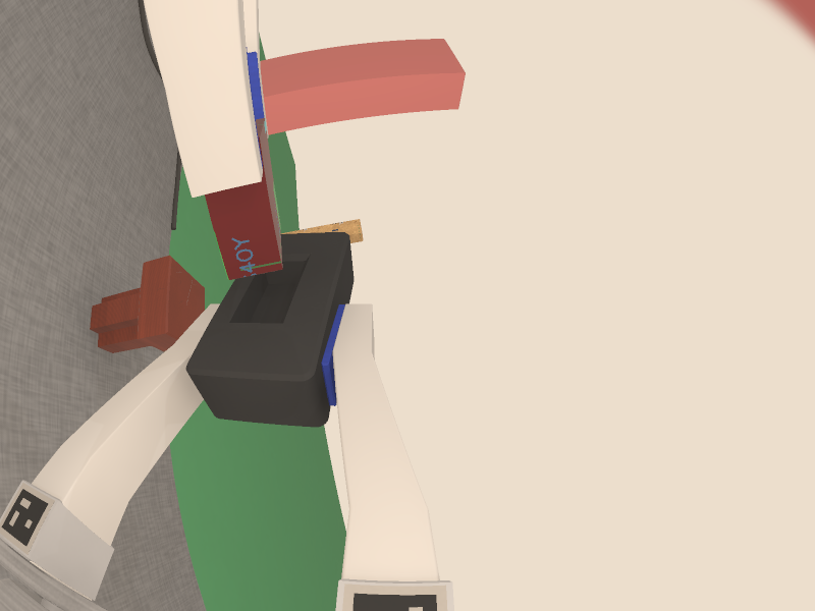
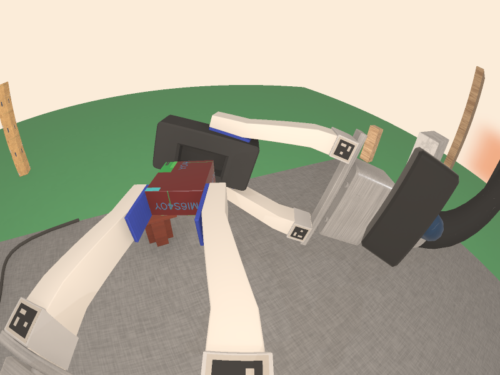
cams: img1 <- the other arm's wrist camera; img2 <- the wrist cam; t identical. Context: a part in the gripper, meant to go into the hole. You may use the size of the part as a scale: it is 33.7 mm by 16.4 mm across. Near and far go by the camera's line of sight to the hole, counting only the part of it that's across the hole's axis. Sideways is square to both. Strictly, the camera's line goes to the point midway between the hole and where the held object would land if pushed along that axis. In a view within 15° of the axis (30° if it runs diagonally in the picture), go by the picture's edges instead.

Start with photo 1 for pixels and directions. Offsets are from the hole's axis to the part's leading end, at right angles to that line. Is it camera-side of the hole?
No.
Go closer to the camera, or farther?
Closer.
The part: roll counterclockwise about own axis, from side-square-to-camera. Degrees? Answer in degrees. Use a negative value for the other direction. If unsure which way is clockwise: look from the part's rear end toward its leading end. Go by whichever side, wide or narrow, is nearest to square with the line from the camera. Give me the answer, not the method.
-8
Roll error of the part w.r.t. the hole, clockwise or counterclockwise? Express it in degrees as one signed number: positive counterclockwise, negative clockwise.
18
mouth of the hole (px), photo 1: (268, 284)
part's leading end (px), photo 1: (257, 248)
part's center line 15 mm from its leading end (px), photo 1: (247, 205)
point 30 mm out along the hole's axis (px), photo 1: (248, 200)
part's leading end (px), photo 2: (190, 171)
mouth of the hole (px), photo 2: (199, 162)
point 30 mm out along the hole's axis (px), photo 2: (190, 183)
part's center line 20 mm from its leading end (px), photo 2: (183, 186)
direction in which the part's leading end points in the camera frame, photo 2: [0.00, -0.51, 0.86]
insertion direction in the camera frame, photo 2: [0.00, -0.52, 0.85]
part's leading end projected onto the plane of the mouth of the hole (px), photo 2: (194, 164)
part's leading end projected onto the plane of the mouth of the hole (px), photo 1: (264, 277)
